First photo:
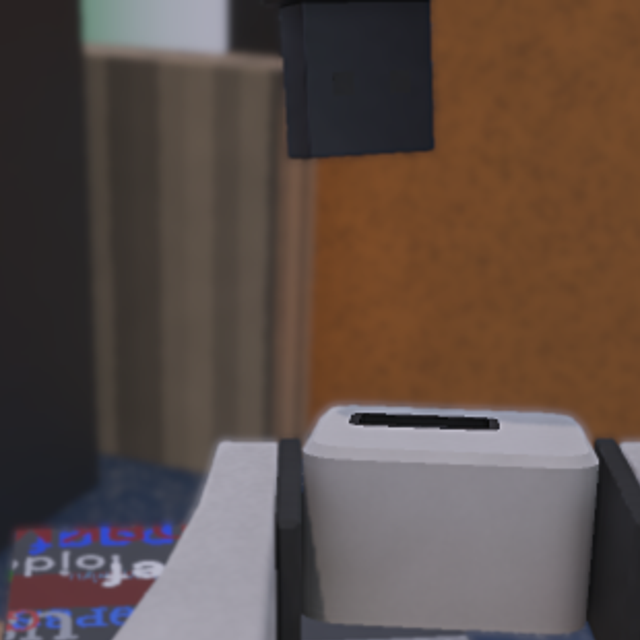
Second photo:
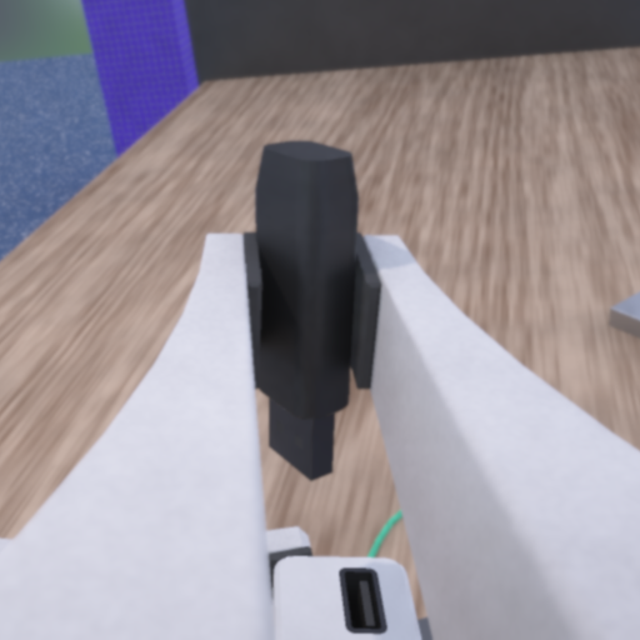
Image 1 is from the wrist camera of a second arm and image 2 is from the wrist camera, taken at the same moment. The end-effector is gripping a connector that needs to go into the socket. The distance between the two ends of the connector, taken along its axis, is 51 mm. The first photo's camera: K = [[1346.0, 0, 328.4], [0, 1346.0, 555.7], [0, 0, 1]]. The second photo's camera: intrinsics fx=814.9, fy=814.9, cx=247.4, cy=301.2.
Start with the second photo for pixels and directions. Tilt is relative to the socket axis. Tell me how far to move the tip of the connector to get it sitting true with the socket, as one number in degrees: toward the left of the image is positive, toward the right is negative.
2.2°
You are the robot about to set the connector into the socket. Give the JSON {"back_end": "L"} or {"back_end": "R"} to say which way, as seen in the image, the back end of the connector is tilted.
{"back_end": "L"}
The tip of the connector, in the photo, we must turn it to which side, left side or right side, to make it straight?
left
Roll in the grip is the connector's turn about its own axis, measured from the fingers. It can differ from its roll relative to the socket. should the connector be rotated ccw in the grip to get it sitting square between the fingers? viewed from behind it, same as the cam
no
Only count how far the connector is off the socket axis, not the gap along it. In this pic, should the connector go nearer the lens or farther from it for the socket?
Nearer
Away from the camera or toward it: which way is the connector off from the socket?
away
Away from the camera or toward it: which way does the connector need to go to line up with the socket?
toward
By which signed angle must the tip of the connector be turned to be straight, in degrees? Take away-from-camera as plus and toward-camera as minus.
+3.9°
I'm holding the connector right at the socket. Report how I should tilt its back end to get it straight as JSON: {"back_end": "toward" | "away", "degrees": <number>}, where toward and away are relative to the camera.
{"back_end": "toward", "degrees": 3.9}
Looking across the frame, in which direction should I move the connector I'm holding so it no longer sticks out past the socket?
To the right.
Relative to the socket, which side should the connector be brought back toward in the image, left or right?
Right
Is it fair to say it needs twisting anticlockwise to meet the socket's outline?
No
